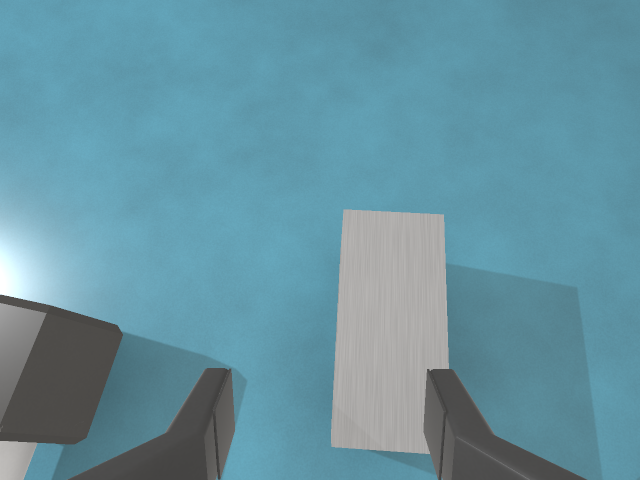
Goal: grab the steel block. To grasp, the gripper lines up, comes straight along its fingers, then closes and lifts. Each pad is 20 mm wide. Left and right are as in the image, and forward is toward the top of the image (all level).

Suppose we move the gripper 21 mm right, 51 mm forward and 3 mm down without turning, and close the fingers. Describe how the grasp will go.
The fingers miss it, and close on air.

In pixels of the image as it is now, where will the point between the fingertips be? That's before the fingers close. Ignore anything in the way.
[393, 231]

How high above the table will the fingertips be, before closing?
63 mm
